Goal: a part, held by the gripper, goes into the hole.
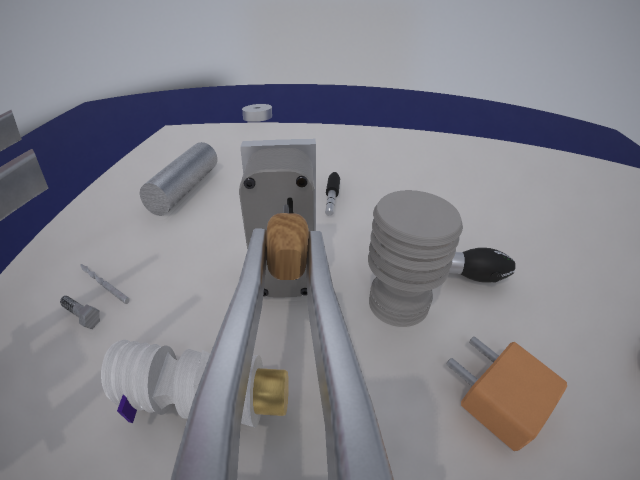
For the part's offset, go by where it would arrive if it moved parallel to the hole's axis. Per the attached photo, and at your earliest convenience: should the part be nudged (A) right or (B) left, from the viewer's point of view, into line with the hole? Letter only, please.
A
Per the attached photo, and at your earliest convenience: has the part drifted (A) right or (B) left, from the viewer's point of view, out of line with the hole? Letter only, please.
B
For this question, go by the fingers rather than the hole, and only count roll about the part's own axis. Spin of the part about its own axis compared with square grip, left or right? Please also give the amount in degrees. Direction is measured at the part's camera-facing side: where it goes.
0 deg
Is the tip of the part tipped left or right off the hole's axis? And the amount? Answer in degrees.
3 deg left
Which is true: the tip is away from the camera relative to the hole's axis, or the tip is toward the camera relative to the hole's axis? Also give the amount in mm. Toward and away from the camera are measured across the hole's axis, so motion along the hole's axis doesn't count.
0.9 mm toward
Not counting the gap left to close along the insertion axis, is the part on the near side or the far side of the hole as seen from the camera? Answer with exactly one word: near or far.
near
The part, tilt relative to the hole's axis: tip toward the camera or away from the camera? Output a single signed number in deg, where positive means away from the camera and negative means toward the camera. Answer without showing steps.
3
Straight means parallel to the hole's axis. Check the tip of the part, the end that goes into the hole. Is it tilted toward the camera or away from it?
Away from it
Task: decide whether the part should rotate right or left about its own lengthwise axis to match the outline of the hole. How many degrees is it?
5 deg left
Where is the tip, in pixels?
(285, 216)
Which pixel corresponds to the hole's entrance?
(290, 209)
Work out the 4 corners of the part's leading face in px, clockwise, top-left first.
(283, 204), (288, 204), (287, 227), (283, 227)
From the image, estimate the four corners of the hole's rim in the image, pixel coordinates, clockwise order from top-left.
(286, 197), (292, 197), (293, 220), (288, 220)
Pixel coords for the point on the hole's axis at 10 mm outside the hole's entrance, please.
(289, 221)
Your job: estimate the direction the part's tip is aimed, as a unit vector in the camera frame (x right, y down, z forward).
[-0.10, -0.54, 0.83]
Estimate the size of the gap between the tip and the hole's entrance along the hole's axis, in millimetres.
7.0
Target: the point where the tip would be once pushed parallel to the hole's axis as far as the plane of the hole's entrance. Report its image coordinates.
(286, 207)
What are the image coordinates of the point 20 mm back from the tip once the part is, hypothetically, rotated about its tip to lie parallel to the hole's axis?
(284, 244)
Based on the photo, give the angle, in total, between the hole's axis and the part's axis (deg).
4
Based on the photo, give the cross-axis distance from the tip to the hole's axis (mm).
2.1
